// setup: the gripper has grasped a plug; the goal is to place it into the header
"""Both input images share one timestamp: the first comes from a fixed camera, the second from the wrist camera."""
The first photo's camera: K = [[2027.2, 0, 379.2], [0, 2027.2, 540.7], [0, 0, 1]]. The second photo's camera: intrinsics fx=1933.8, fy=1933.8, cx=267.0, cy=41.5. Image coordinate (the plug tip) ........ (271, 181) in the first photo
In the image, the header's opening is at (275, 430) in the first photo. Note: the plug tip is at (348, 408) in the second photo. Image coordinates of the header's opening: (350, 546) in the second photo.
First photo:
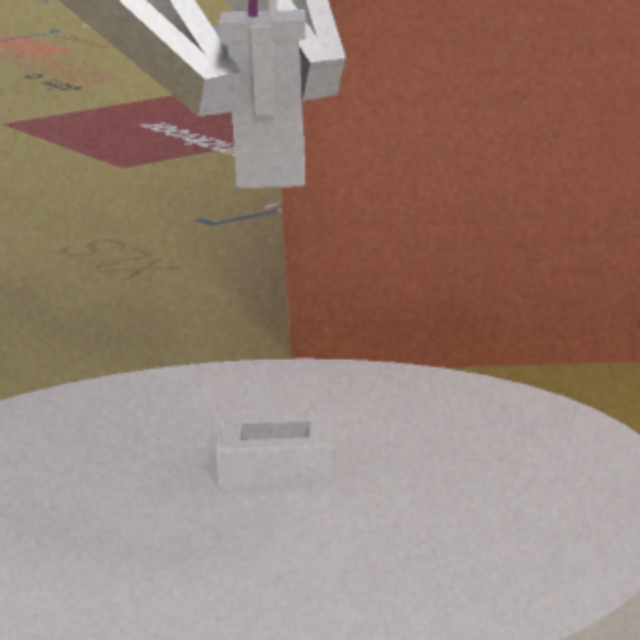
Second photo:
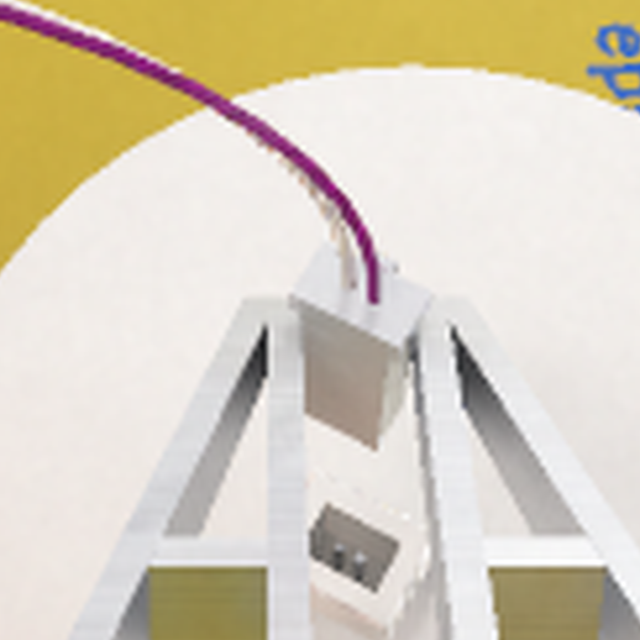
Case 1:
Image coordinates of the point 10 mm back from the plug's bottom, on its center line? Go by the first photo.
(266, 86)
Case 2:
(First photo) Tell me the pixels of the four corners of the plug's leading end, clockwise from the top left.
(238, 176), (305, 174), (304, 187), (236, 189)
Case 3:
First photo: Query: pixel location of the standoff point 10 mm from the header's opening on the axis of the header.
(269, 343)
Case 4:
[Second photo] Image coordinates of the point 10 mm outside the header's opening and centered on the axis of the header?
(354, 504)
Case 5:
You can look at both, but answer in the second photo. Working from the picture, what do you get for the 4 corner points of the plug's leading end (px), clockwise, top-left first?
(322, 364), (403, 405), (376, 453), (293, 411)
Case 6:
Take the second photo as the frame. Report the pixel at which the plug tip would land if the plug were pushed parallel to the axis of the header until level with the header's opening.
(337, 539)
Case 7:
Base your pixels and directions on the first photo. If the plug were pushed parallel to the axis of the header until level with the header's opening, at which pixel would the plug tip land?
(287, 430)
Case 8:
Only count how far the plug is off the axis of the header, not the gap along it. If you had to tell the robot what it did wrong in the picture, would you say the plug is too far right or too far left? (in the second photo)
I'd say it's too far left.
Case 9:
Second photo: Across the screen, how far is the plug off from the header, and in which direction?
1.2 mm to the left
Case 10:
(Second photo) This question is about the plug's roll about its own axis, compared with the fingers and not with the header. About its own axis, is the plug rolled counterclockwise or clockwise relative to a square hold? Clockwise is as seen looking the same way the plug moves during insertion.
Clockwise
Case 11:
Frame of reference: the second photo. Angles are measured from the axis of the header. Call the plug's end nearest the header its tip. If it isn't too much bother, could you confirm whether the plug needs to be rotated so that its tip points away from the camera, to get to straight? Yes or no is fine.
Yes
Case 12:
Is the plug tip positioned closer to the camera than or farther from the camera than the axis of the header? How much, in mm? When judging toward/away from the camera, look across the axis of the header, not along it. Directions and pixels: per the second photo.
0.5 mm farther
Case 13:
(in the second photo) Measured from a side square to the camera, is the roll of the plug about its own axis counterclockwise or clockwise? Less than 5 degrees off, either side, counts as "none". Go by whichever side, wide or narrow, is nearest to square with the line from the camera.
Clockwise
